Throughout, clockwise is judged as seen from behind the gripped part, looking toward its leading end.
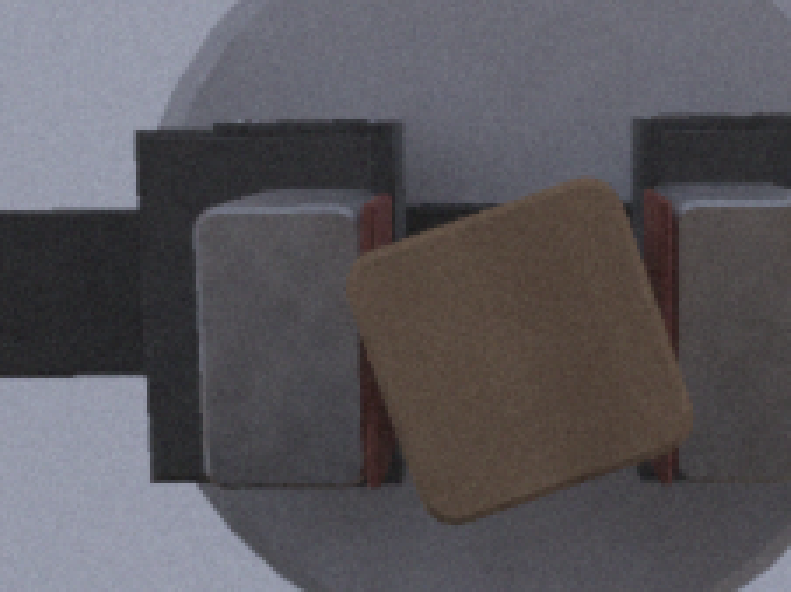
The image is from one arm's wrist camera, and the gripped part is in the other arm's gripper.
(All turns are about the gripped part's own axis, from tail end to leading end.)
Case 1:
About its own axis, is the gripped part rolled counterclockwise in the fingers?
No
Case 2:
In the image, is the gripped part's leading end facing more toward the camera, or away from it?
Toward
